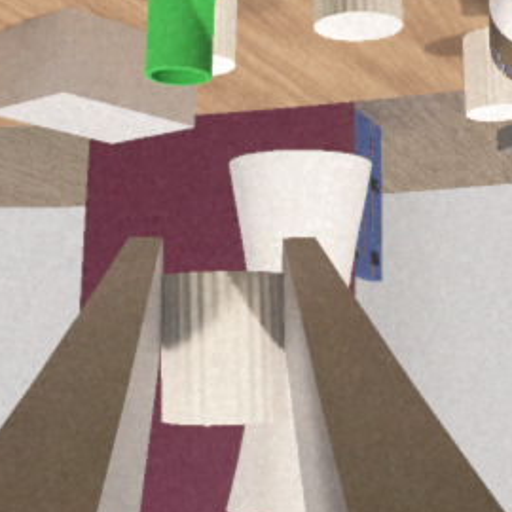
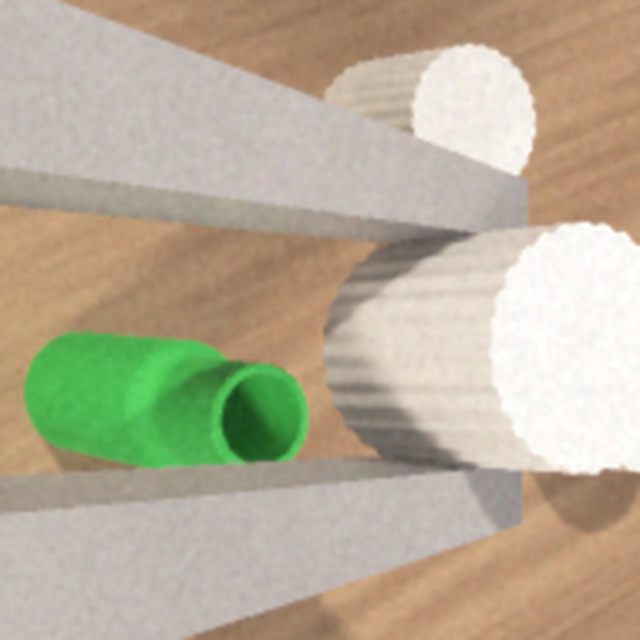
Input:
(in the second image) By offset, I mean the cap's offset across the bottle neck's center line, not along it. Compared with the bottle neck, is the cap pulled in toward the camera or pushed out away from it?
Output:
Pulled in
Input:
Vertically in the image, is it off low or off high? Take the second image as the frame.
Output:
High
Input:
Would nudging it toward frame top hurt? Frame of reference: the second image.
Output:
Yes
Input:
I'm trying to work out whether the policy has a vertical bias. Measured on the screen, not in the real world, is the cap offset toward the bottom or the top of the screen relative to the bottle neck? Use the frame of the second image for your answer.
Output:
Top
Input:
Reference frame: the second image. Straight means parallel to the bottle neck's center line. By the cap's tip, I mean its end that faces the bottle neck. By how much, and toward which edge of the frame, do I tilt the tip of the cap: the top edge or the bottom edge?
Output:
3° toward the top edge
